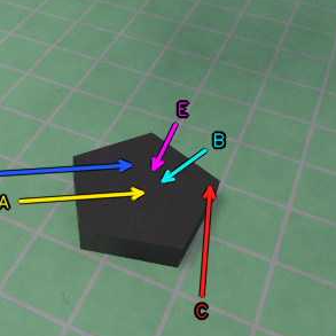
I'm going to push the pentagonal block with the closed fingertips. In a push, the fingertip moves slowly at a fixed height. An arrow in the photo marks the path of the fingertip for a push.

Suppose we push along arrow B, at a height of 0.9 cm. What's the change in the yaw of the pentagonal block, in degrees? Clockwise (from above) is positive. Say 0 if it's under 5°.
0
